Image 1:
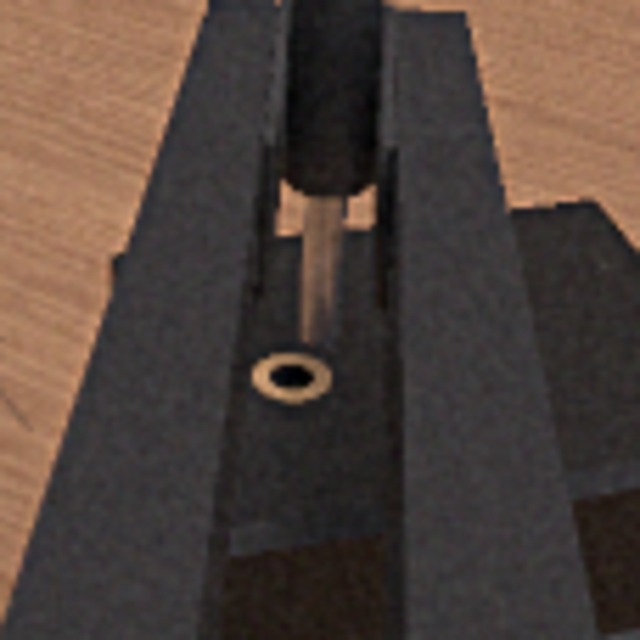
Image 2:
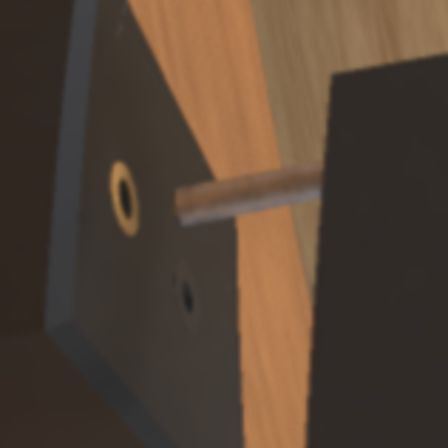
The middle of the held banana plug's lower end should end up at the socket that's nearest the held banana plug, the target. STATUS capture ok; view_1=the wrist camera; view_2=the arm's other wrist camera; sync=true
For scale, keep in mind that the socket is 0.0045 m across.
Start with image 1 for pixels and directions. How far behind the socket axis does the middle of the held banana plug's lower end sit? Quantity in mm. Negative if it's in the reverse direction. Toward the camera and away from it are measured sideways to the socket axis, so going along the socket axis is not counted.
0
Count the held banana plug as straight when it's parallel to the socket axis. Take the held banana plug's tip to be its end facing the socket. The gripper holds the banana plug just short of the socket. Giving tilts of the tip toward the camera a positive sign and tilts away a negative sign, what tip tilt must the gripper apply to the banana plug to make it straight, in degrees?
-2.0°
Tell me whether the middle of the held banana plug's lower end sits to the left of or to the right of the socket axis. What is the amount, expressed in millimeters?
Right, 2 mm
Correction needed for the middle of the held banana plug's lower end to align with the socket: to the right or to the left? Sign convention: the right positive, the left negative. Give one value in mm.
-2
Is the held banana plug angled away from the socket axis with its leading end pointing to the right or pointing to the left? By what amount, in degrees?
Left, 0.2°
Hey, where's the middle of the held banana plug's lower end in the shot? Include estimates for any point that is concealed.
(318, 338)
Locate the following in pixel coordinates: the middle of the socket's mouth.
(292, 377)
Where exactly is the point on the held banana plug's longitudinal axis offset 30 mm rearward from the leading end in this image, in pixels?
(334, 61)
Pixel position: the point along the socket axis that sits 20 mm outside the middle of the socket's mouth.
(300, 207)
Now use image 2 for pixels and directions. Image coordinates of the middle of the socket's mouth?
(124, 198)
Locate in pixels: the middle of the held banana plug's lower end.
(176, 208)
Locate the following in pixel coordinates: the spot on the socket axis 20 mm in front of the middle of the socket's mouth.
(307, 164)
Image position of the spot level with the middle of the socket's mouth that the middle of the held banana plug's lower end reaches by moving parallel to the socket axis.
(131, 216)
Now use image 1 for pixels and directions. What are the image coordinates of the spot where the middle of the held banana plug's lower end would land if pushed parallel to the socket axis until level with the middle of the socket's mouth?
(315, 379)
